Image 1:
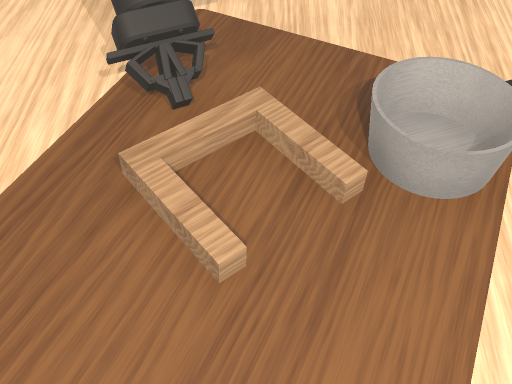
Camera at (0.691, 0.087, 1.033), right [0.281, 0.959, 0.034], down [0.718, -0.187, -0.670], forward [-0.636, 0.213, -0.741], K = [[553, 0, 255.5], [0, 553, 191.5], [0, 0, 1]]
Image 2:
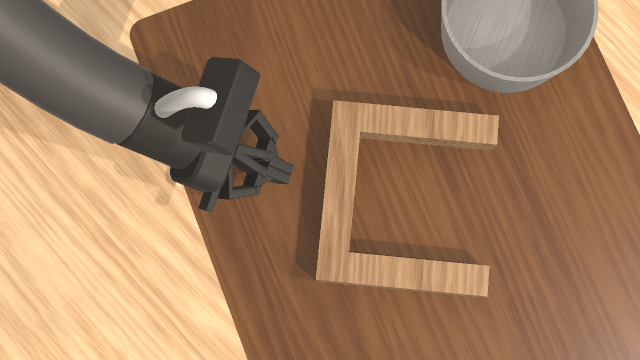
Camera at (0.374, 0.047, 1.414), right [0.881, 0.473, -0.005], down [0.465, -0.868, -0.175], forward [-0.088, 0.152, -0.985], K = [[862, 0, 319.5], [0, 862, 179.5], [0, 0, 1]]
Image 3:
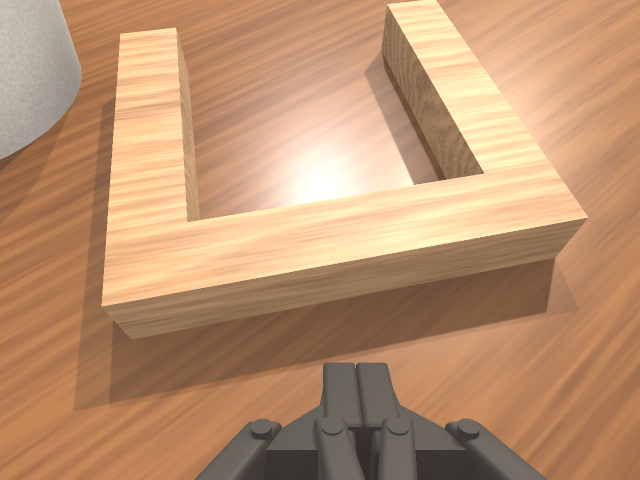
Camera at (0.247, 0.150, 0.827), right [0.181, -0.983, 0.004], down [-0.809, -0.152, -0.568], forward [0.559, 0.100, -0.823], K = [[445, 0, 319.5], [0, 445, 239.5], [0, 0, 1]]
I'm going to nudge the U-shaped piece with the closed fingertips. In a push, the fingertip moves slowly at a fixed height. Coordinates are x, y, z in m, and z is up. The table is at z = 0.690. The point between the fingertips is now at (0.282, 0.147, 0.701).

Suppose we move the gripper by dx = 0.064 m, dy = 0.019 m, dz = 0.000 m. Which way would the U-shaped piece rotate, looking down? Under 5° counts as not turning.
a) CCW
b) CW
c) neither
c

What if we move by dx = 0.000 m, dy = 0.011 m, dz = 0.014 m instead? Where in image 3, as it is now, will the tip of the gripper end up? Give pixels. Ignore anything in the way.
(314, 372)
